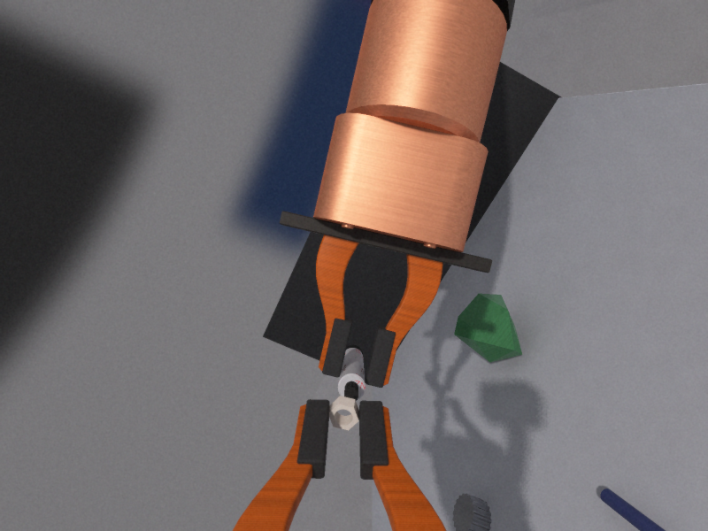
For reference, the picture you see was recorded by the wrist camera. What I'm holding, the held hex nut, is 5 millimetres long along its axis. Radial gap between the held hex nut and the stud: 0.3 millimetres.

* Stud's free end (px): (351, 395)
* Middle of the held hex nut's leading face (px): (345, 408)
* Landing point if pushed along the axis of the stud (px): (346, 395)
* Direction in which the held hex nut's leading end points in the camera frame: [0.08, -0.26, 0.96]
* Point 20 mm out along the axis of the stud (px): (350, 415)
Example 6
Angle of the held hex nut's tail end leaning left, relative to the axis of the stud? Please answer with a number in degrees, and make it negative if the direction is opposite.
3
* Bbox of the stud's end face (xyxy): [344, 388, 358, 402]
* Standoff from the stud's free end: 13.0 mm
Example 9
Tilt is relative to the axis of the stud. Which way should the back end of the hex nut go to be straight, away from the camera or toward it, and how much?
Toward the camera, 16 degrees.
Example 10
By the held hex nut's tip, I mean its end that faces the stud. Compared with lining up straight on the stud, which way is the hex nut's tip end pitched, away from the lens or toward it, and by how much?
Toward the lens, 16°
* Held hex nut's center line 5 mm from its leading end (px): (343, 417)
